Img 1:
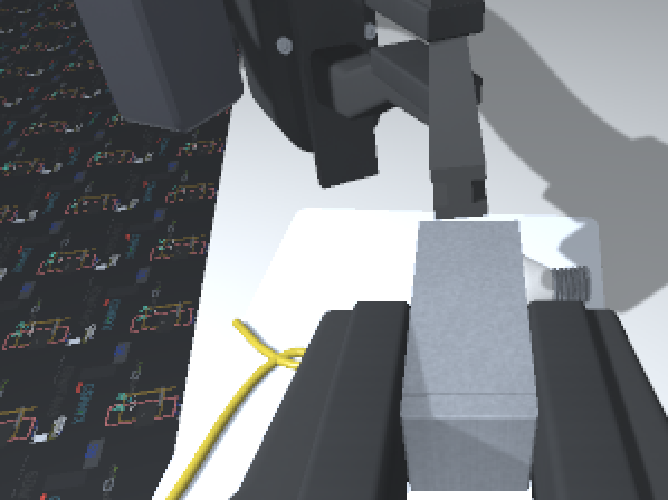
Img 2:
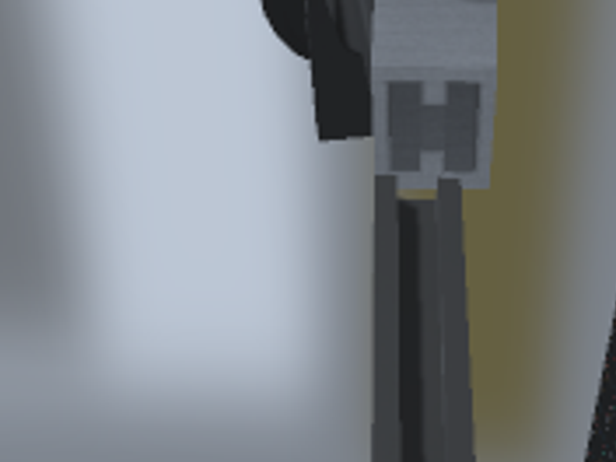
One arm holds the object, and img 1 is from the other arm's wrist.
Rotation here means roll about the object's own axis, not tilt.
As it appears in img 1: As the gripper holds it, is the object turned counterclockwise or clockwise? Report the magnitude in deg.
4 degrees counterclockwise

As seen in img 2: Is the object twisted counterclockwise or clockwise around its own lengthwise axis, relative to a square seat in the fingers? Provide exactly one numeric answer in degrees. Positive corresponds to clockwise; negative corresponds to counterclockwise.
+4
